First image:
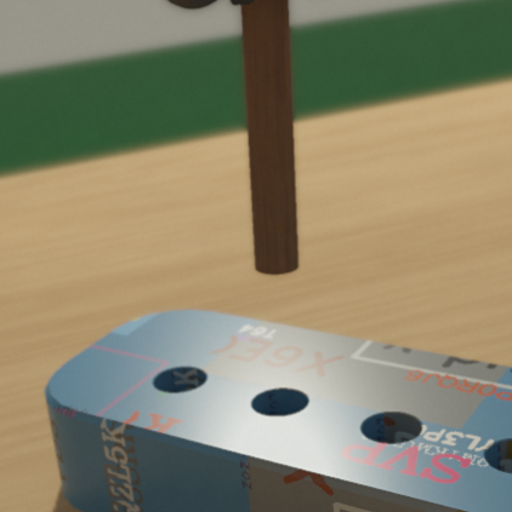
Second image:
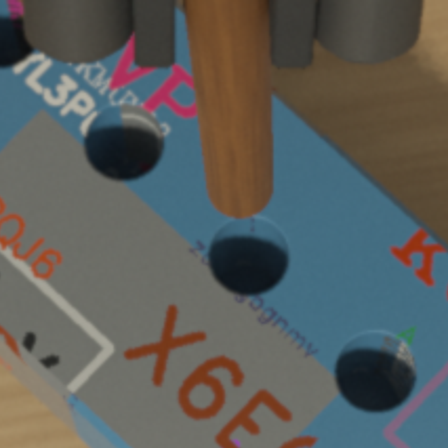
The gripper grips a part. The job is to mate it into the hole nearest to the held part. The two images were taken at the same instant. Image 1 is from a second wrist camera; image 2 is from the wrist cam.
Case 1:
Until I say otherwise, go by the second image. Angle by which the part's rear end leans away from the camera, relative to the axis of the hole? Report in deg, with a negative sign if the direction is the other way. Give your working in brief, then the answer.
If it were straight, the part would be seen about 19° from end-on
It's seen about 18° from end-on
Its rear end leans 19 - 18 = 1° toward the camera, so its bottom points away from the camera
Answer: -1

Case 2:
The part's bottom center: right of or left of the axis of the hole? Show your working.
Bottom at [240, 185], hole at [248, 255]
Gap along the axis ≈ 16.6 mm
Pushed straight in, it lands at [237, 256]
Its miss has a component of 11.0 px left
Scale that way ≈ 12.46 px/mm
Offset = 11.0 / 12.46 = 0.9 mm
Answer: Left
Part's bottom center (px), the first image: [276, 266]
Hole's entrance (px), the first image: [279, 402]
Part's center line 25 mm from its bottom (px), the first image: [265, 31]
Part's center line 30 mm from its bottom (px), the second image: [227, 15]
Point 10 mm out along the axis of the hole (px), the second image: [251, 214]
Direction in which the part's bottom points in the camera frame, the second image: [0.06, 0.09, 0.99]
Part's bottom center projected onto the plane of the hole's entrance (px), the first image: [287, 400]
